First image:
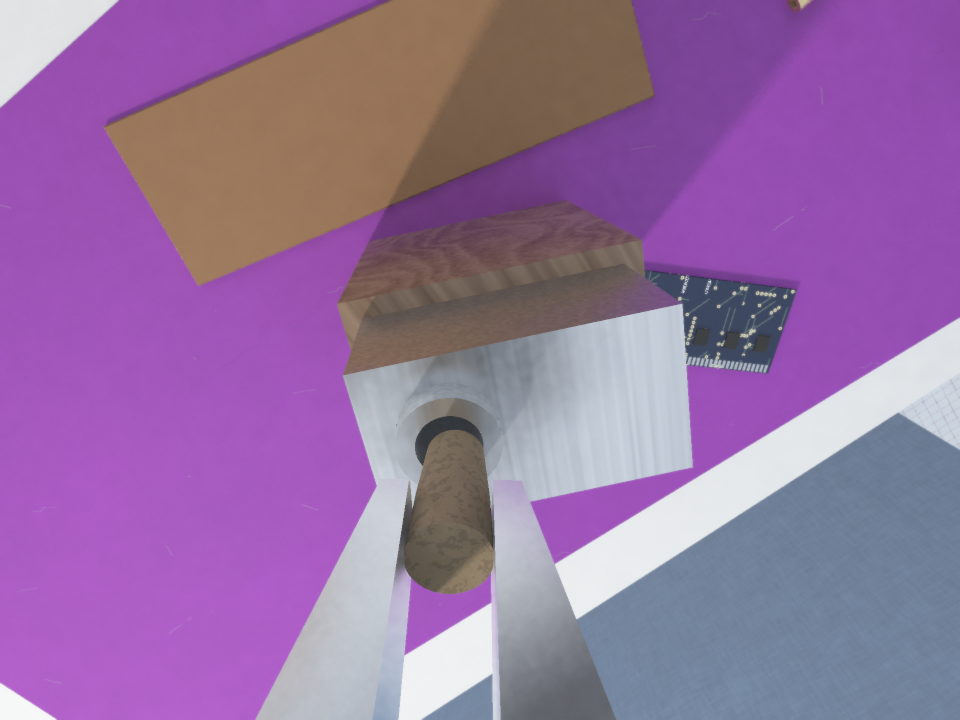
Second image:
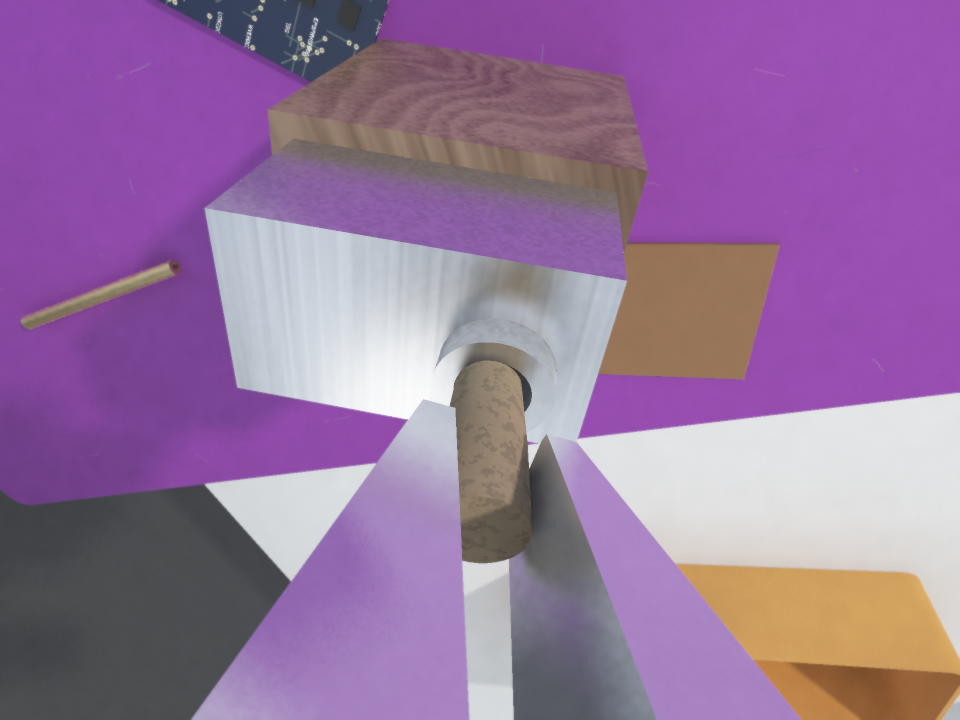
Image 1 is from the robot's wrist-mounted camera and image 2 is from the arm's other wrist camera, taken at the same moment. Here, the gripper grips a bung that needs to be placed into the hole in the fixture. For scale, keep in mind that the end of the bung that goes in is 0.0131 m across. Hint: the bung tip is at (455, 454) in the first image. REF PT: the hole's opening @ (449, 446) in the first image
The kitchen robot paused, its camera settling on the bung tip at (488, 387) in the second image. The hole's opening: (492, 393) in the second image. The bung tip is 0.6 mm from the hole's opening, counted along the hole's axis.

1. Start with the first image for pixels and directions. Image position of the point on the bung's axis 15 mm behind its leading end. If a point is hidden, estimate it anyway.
(452, 501)
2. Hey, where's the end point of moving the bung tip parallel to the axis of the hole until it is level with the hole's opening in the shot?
(455, 453)
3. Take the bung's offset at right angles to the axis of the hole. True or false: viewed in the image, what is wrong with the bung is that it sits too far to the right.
True
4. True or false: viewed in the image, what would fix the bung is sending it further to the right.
False
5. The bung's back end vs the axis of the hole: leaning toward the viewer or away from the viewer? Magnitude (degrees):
away, 1°
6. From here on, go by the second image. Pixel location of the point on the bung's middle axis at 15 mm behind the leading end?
(483, 451)
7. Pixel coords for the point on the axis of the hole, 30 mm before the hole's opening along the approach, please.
(464, 540)
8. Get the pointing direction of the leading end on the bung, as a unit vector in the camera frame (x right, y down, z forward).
[0.06, -0.60, 0.80]
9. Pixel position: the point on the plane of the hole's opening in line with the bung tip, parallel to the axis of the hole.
(488, 384)
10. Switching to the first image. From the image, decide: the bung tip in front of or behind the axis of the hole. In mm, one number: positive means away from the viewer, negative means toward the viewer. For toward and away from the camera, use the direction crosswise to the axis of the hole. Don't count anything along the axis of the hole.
1.5
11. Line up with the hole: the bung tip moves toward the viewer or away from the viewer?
toward
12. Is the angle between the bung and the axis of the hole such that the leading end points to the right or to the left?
right
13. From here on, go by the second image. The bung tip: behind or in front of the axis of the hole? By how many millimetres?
in front, 1.7 mm
